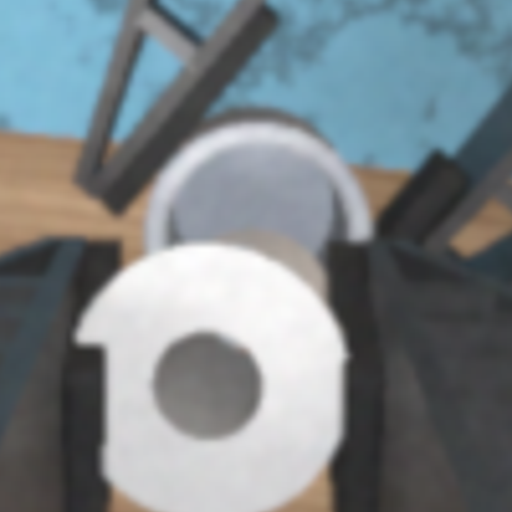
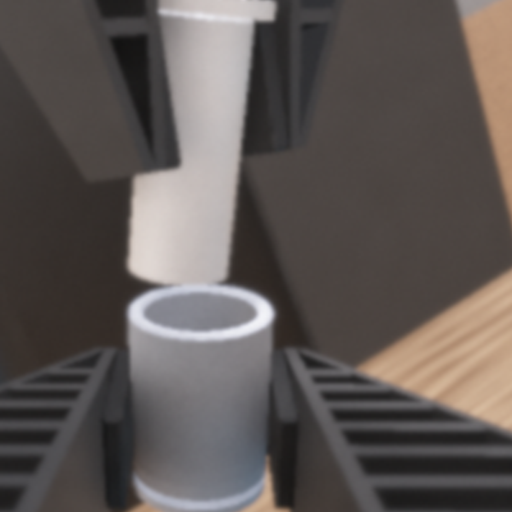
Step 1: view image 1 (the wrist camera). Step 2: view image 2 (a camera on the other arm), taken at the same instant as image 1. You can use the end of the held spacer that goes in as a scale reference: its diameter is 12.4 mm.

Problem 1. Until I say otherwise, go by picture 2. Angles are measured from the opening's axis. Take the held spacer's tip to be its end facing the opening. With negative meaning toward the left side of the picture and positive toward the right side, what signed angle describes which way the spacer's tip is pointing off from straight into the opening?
-5°

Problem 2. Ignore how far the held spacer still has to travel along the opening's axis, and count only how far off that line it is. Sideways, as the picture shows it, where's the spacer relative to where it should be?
Too far left

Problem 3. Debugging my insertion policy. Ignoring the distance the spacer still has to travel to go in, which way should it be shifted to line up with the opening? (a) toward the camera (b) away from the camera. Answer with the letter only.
a

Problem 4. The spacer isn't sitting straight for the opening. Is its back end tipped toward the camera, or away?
Away

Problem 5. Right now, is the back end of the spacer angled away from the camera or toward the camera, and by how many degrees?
Away from the camera, 2 degrees

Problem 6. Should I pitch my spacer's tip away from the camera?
Yes.
